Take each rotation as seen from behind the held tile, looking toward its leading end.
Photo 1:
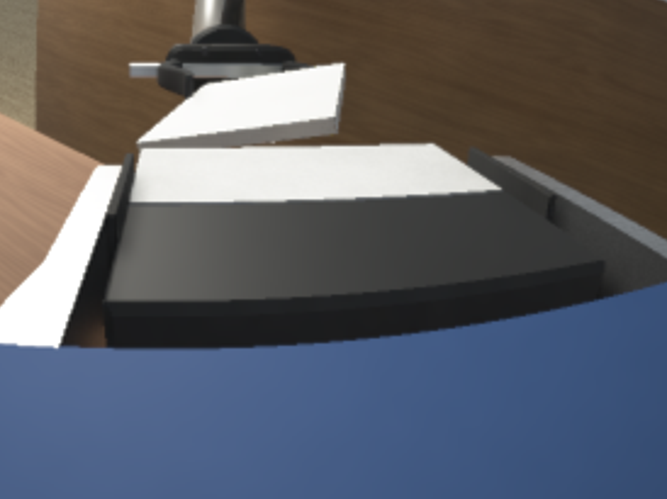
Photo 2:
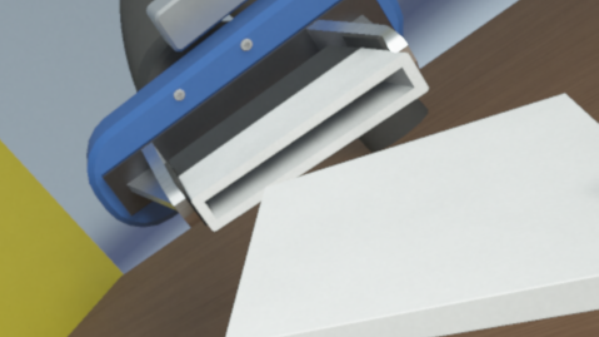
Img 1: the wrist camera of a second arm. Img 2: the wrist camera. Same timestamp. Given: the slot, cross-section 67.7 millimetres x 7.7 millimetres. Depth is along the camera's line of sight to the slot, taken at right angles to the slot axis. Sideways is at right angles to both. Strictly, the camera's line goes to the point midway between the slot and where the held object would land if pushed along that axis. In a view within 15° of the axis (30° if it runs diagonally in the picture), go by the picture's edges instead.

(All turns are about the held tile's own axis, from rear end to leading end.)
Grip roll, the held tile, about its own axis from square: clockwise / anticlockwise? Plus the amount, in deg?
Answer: Clockwise, 14°
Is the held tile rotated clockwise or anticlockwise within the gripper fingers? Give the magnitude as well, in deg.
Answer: Clockwise, 14°
